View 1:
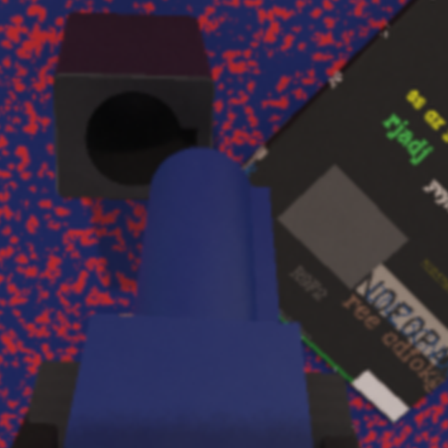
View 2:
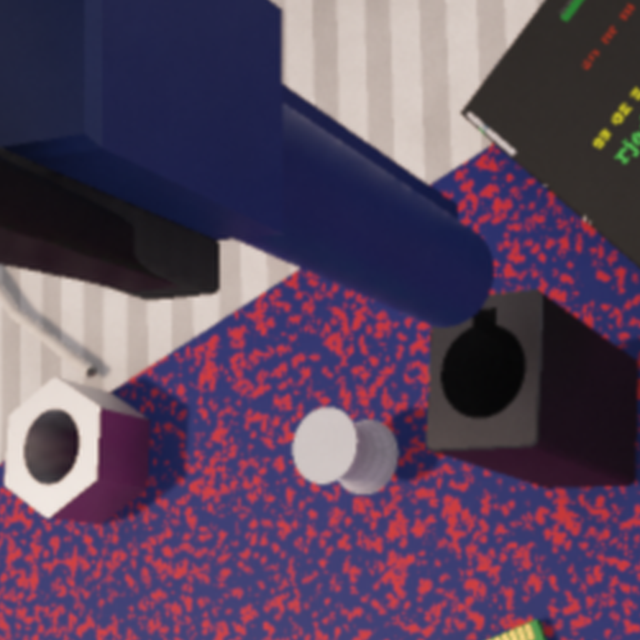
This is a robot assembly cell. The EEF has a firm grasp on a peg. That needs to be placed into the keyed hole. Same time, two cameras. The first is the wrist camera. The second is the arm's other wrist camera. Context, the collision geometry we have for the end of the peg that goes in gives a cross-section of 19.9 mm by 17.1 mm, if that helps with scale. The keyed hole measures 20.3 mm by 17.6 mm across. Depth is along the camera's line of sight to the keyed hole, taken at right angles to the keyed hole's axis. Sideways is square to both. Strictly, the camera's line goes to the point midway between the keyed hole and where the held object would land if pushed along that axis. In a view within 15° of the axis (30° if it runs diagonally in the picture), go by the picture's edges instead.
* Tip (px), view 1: [200, 193]
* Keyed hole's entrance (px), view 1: [134, 140]
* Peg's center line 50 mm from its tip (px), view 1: [193, 353]
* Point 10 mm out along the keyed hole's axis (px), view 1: [134, 158]
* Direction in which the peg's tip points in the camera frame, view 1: [0.01, -0.58, 0.81]
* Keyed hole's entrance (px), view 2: [482, 371]
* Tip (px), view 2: [449, 277]
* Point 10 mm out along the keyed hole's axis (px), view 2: [454, 356]
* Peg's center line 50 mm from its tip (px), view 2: [256, 171]
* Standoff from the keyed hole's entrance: 17.7 mm
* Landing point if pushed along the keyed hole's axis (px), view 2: [500, 308]
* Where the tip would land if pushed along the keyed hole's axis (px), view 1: [195, 158]
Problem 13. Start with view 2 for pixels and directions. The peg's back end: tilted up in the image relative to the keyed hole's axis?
No
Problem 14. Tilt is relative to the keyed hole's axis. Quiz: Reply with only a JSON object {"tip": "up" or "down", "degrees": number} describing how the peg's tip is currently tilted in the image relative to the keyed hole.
{"tip": "up", "degrees": 2}
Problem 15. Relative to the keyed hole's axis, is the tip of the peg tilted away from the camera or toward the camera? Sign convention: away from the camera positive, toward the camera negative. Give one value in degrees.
+5
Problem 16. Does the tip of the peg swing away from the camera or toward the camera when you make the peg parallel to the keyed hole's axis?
Toward
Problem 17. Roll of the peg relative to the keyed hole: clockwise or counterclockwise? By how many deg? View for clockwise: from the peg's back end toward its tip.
0 degrees
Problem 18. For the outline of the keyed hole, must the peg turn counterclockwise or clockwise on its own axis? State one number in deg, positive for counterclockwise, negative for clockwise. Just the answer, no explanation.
0
